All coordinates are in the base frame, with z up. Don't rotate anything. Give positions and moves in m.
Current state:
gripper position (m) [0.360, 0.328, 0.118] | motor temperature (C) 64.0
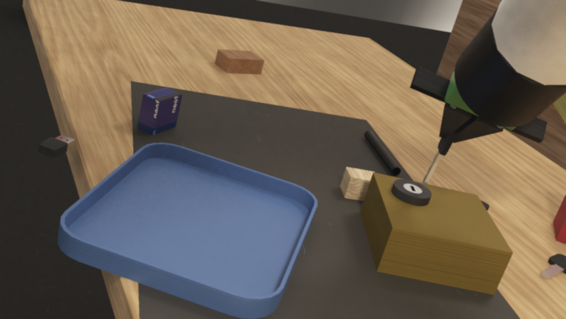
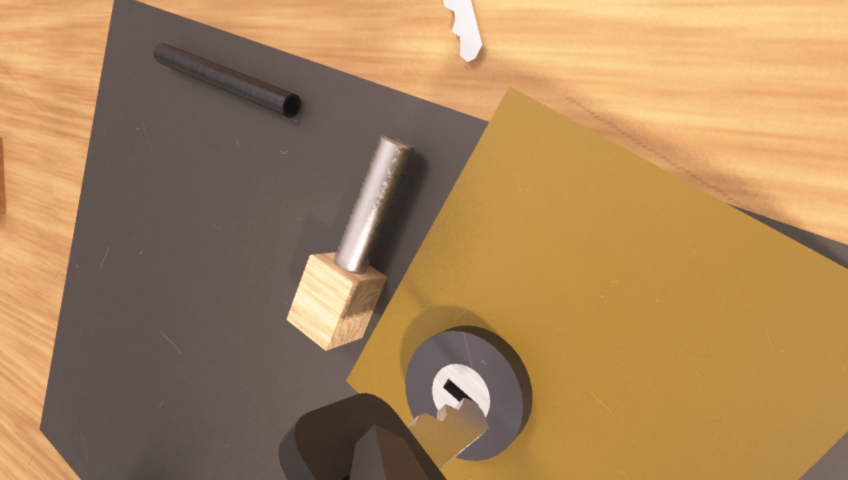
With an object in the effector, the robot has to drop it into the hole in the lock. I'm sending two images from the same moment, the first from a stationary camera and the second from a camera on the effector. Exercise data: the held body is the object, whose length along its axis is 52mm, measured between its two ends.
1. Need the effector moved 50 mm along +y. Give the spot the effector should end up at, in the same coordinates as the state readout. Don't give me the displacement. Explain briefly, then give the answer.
Now at [0.360, 0.328, 0.118]
Move by [0.000, 0.050, 0.000]
x: 0.360 + 0.000 = 0.360
y: 0.328 + 0.050 = 0.378
z: 0.118 + 0.000 = 0.118
So: [0.360, 0.378, 0.118]
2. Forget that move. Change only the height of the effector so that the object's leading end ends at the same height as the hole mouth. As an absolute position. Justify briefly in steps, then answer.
Now at [0.360, 0.328, 0.118]
Move by [0.000, 0.000, -0.009]
x: 0.360 + 0.000 = 0.360
y: 0.328 + 0.000 = 0.328
z: 0.118 - 0.009 = 0.109
So: [0.360, 0.328, 0.109]
